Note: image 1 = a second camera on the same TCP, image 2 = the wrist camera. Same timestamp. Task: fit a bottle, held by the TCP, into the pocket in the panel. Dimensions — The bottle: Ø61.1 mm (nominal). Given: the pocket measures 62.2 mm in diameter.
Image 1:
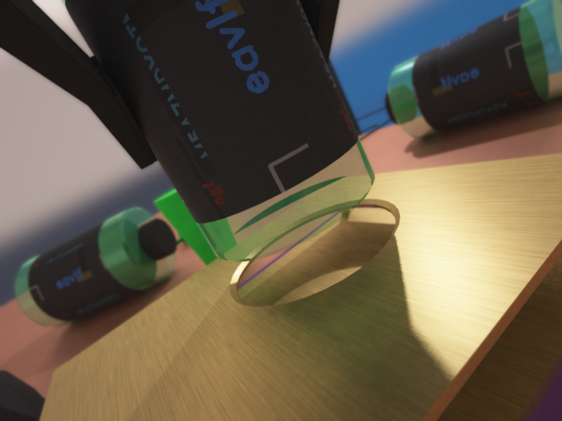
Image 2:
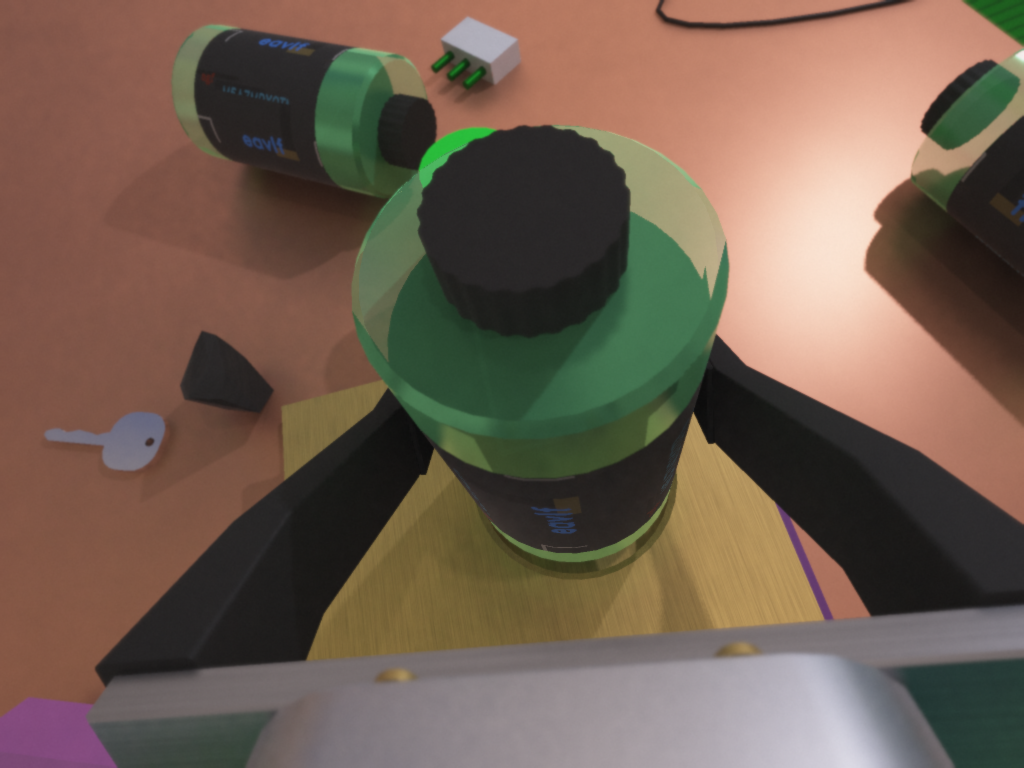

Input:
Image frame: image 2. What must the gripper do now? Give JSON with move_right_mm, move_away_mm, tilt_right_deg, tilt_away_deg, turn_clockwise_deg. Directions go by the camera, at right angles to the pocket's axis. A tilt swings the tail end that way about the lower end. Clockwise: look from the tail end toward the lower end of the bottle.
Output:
{"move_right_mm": -0.2, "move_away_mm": -0.1, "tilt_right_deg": 0, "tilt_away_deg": 0, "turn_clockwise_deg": 0}

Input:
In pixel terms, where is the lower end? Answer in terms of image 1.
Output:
x=294, y=213

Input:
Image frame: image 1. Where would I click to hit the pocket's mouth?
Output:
x=309, y=244

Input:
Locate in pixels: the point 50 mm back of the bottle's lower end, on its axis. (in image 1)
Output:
x=224, y=80

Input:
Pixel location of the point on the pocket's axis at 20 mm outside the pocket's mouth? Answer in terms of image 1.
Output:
x=285, y=197

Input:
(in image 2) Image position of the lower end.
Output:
x=570, y=461

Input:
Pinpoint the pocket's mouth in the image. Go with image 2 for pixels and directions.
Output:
x=572, y=474

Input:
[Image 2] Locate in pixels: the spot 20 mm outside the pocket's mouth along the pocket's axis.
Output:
x=568, y=453

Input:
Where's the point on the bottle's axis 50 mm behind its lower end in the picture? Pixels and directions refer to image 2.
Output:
x=557, y=393

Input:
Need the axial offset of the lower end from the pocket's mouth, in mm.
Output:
13.0 mm

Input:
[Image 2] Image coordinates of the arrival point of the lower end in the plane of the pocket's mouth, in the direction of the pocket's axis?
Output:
x=573, y=473

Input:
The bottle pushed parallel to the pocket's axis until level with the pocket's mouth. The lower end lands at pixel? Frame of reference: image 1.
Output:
x=310, y=244

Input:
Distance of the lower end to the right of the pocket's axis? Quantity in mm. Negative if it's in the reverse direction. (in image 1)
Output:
0.2
